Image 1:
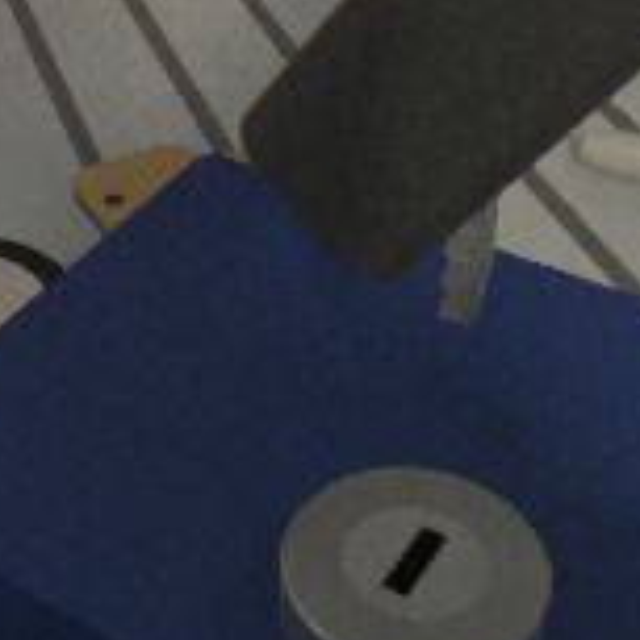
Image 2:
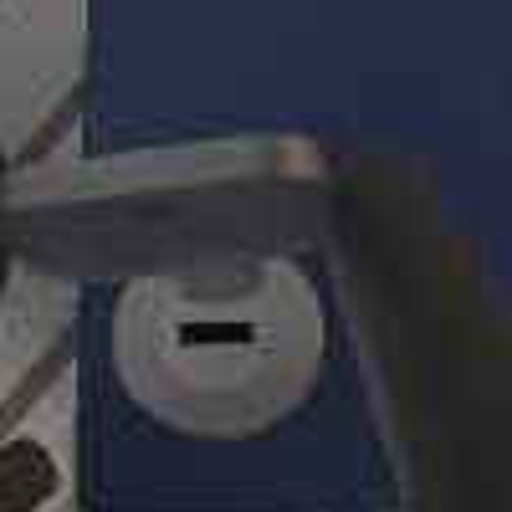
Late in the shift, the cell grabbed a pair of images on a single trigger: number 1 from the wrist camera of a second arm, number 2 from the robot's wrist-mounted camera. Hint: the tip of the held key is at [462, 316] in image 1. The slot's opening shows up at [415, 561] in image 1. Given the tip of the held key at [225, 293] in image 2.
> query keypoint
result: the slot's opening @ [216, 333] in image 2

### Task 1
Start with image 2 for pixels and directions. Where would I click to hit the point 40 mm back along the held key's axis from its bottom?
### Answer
[149, 190]
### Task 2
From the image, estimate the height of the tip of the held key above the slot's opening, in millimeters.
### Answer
30 mm
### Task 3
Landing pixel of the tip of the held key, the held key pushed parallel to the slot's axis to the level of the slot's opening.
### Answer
[246, 332]
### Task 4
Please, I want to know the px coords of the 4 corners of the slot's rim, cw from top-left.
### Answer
[179, 323], [252, 321], [253, 343], [179, 344]
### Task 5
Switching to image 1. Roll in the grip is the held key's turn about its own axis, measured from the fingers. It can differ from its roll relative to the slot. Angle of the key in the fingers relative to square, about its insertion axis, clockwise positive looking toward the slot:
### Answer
-6°
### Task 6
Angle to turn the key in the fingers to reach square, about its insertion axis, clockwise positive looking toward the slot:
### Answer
+6°
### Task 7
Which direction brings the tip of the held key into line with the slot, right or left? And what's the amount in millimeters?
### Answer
left, 1 mm
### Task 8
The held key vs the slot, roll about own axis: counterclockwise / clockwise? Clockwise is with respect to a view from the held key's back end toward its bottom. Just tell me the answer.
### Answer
counterclockwise
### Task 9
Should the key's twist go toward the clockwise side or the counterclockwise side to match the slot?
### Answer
clockwise
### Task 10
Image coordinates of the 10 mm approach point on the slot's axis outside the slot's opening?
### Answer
[423, 494]
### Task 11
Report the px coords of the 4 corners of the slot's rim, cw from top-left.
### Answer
[423, 526], [448, 537], [406, 598], [380, 585]
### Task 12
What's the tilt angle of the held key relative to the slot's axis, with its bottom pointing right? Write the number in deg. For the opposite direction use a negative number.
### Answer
3
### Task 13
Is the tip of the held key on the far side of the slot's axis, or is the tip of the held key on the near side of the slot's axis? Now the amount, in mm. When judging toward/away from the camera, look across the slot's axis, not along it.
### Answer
far side, 4 mm
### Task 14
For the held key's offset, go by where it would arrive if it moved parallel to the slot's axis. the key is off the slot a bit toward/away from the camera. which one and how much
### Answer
away, 4 mm
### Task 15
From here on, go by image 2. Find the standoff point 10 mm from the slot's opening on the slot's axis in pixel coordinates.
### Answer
[208, 321]
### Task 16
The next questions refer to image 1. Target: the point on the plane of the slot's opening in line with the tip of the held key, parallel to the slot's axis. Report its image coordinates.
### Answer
[431, 536]
